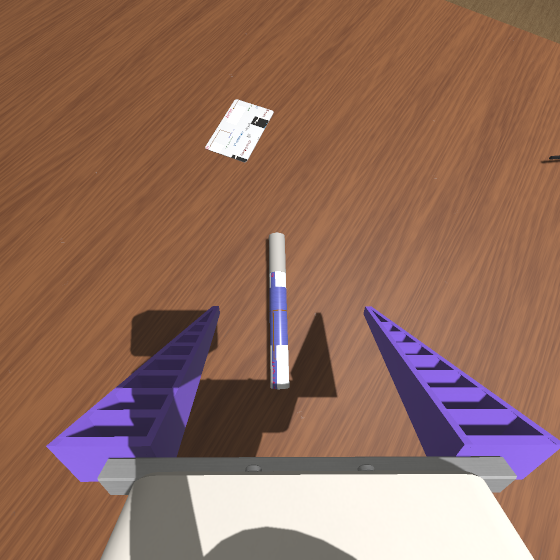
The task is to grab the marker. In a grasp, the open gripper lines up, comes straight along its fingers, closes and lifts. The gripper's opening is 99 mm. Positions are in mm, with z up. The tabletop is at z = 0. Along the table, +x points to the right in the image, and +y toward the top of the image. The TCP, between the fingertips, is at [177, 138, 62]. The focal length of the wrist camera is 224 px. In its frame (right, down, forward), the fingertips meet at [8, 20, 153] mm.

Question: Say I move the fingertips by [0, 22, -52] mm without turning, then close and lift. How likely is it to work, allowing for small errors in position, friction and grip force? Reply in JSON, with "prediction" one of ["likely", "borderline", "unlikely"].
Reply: {"prediction": "likely"}
